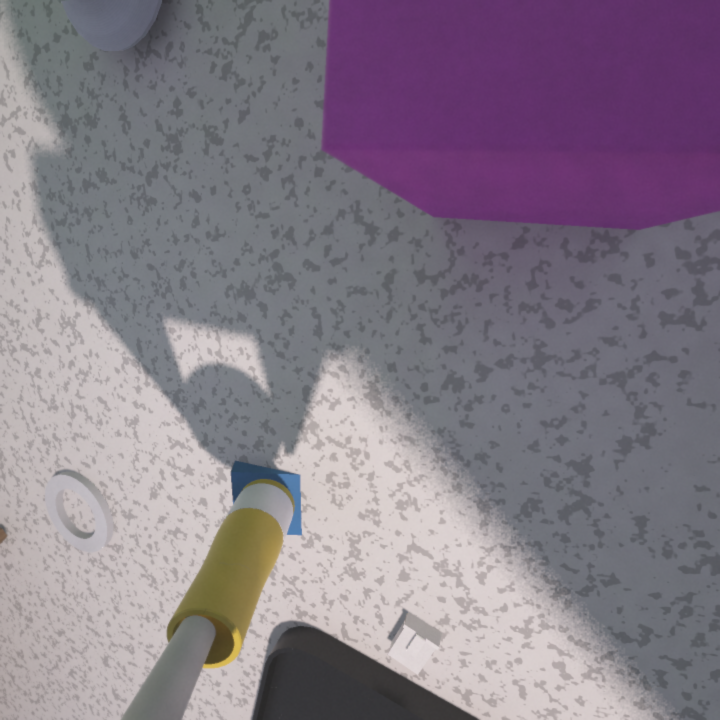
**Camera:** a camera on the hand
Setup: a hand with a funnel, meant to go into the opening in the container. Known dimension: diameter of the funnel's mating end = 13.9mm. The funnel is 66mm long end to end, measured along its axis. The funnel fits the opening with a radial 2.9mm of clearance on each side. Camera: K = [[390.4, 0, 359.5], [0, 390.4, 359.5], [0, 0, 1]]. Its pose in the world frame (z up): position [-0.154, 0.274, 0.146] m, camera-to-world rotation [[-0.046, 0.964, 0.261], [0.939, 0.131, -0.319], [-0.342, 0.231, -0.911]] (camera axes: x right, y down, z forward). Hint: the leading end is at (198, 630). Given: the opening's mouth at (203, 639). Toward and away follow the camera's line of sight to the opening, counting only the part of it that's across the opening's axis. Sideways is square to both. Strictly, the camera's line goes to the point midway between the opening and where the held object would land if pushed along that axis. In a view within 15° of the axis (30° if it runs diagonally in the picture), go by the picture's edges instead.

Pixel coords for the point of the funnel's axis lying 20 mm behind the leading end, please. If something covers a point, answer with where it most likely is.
(162, 700)

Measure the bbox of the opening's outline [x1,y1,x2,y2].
[172, 614, 234, 664]

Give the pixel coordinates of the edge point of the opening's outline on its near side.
(214, 617)

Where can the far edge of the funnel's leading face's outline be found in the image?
(192, 642)

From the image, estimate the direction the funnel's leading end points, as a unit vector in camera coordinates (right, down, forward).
[0.06, -0.24, 0.97]

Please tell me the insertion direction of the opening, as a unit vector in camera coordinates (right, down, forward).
[0.05, -0.25, 0.97]

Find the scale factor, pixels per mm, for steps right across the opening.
3.2

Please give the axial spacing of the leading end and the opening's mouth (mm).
0.9 mm

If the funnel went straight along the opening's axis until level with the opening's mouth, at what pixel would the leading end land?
(199, 627)

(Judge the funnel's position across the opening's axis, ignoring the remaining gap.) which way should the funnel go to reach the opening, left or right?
right

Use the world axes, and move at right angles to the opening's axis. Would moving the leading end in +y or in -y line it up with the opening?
+y

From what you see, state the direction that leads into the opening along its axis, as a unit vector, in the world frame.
[0.01, -0.29, -0.96]

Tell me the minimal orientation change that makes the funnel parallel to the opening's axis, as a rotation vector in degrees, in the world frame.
[0, 1, 0]

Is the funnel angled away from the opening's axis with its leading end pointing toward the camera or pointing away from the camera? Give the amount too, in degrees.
0°

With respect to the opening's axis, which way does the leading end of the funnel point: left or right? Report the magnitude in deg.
Right, 1°

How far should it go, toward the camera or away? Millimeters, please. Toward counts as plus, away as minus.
-4.0 mm

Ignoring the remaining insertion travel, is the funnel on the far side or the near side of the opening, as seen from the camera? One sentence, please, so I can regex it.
It is on the near side.
